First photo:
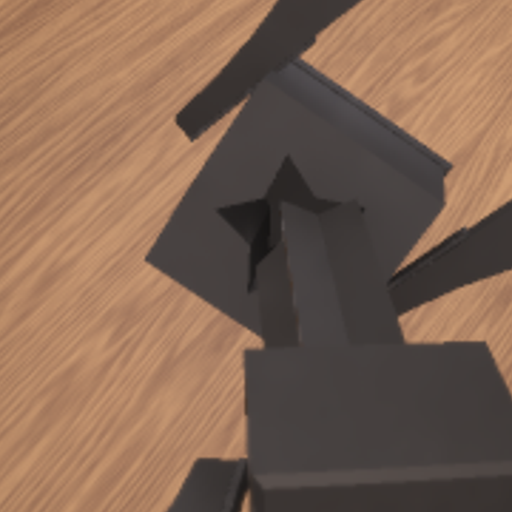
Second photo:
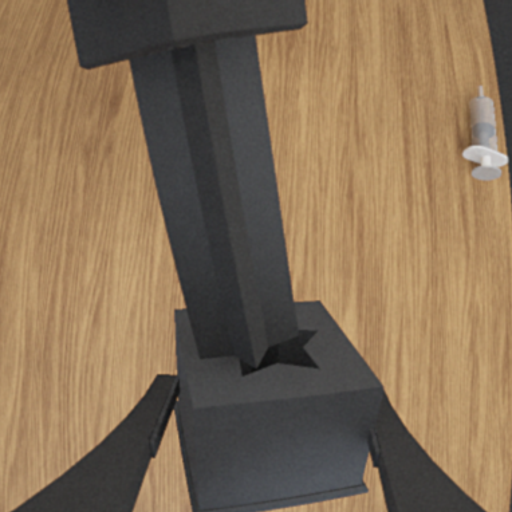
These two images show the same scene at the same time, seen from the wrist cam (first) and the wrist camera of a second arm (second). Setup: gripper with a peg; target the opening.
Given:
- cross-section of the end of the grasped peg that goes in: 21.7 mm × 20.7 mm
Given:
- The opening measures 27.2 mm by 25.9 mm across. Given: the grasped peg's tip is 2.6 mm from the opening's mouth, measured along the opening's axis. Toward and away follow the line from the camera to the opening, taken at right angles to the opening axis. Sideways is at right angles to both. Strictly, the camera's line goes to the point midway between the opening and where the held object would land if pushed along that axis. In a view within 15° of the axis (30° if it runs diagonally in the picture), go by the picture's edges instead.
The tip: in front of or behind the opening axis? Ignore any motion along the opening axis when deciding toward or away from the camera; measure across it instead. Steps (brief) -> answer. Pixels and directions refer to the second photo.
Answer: The second photo: tip at (247, 338), opening at (268, 344)
The first photo: tip at (317, 247), opening at (290, 232)
Let g be the gap along the axis, d the offset away from the second photo's camera, and s the offset to the right in the second photo
s ≈ -4.7 mm
In the second photo it looks 0.9 mm out along the axis: 0.86 g + 0.51 d + 0.01 s = 0.9
In the first photo it looks 0.7 mm out along the axis: 0.3 g + 0.86 d - 0.42 s = 0.7
Solving: g = 2.5 mm, d = -2.4 mm
Answer: in front
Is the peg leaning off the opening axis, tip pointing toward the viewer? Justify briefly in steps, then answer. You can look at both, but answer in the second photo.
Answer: If it were straight, the peg would be seen about 60° from end-on
It's seen about 57° from end-on
Its tail end leans 60 - 57 = 3° toward the viewer, so its tip points away from the viewer
Answer: no
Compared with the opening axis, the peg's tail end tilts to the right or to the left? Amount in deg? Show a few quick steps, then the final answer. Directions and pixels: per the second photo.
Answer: Tip at (247, 338)
50 mm back along its center line: (201, 106)
If it were straight, that would be at (260, 101)
The difference has a component of 57.3 px to the left
At about 5.52 px/mm, that's 57.3 / 5.52 = 10.4 mm
Its tail end leans asin(10.4 / 50) = 12° that way, so its tip points to the right
Answer: left, 12°
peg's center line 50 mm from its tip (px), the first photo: (350, 395)
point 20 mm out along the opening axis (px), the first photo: (275, 266)
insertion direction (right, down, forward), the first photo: [-0.01, -0.37, 0.93]
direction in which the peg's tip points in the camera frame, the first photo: [-0.19, -0.48, 0.86]
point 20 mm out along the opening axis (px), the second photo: (274, 261)
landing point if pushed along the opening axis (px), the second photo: (246, 348)
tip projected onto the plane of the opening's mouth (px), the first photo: (318, 243)
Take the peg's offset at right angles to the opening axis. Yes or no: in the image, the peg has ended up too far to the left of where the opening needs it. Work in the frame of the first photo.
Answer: No
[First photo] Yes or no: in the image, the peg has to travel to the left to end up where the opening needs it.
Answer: Yes
